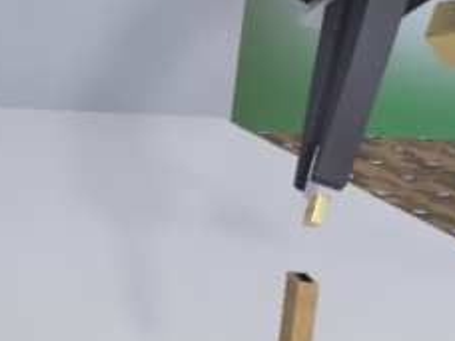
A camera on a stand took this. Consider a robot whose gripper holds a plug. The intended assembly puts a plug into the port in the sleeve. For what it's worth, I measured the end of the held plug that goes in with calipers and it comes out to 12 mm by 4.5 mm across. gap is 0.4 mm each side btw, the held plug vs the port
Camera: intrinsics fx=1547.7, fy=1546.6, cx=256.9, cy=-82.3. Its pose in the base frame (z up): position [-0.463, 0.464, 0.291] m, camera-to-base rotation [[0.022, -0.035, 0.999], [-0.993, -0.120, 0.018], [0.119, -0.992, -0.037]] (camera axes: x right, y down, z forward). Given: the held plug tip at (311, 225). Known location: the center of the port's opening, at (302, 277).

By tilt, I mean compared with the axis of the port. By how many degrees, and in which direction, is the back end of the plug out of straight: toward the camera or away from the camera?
25.8°, away from the camera
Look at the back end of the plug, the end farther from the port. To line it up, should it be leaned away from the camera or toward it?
Toward it
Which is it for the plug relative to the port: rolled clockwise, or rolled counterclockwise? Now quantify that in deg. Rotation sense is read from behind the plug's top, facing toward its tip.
Hard to tell from this view: somewhere between 17.0° clockwise and 15.0° counterclockwise. I'd look again from closer, or from another side.
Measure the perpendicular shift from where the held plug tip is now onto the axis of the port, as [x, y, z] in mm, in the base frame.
[-3.1, 1.0, 0.0]
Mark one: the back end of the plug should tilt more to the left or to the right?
left
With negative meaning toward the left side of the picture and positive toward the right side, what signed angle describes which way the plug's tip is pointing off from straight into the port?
-7.1°
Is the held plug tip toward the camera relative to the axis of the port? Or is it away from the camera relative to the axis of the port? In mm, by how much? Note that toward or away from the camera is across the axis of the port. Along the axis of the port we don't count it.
Hard to tell from this view: probably between 7 mm toward and 7 mm away. A closer look or another angle would help.
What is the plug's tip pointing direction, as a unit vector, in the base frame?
[-0.43, 0.14, -0.89]
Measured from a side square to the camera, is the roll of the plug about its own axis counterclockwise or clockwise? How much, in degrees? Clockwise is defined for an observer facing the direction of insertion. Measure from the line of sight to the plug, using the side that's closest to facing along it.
Hard to tell from this view: probably between 1.0° clockwise and 32.0° counterclockwise. I'd look again from closer, or from another side.
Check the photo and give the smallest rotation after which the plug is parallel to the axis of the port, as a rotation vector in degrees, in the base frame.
[-8, -25, 0]
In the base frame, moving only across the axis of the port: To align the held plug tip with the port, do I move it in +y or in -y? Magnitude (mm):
+y, 1 mm
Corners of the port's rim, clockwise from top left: (292, 272), (304, 273), (313, 282), (301, 281)
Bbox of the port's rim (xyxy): [292, 272, 313, 282]
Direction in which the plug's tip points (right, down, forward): [-0.26, 0.88, -0.39]
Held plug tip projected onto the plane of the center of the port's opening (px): (305, 275)
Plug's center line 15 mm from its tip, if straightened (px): (315, 189)
